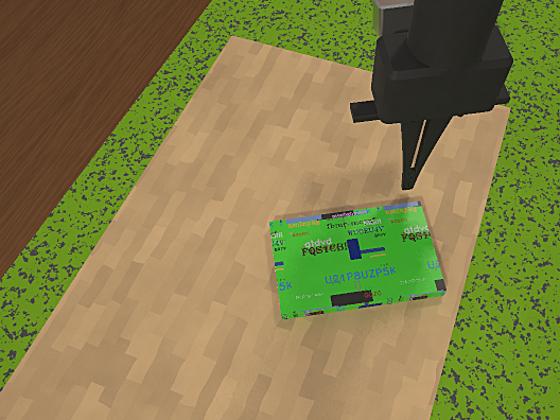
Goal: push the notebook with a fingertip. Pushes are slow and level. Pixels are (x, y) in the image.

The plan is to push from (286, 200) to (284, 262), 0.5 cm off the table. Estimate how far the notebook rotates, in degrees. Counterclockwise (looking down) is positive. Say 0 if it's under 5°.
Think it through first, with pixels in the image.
In the image, it goes mostly down.
The center of mass is at (354, 257).
The push's line passes left of the center of mass.
Pushing down, left of the center of mass, turns it counterclockwise.
Answer: 22
